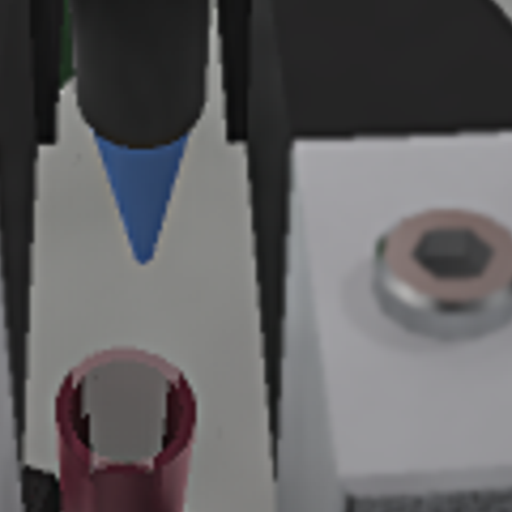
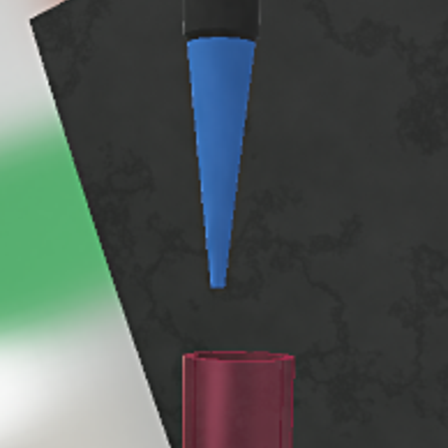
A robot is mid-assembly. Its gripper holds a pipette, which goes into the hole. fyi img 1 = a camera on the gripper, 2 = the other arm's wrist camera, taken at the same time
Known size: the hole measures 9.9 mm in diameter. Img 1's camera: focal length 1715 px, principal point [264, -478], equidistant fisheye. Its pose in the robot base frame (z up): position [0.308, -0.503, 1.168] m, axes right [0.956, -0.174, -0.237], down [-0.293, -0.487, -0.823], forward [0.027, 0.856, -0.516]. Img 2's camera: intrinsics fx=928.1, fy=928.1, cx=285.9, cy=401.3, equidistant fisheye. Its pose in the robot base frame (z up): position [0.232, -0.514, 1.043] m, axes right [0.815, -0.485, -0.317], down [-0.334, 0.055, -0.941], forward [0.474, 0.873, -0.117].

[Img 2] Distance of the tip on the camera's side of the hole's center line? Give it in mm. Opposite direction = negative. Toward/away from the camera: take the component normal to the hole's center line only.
-11.9
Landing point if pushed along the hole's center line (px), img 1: [141, 289]

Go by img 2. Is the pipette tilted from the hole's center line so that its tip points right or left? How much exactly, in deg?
Right, 1°

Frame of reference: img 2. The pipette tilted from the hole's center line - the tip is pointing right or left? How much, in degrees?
Right, 1°
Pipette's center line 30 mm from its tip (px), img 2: [221, 44]
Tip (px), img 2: [217, 286]
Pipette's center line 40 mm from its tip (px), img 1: [140, 30]

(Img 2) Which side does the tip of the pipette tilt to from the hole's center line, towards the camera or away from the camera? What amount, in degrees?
Away, 3°

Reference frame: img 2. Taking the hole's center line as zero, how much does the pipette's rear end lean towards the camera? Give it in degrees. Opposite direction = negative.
3
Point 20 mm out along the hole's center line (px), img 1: [129, 323]
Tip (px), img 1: [143, 255]
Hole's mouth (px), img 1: [126, 410]
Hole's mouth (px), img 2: [238, 356]

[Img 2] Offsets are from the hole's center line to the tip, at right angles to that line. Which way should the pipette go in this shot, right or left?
It should go right.

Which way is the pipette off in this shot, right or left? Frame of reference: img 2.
It's off to the left.
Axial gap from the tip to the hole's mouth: 7.4 mm
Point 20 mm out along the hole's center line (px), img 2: [242, 175]
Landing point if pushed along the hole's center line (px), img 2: [216, 347]

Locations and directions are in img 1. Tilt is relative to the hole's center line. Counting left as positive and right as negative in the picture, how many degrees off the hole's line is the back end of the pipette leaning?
2°

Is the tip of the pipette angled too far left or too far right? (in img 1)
Too far right
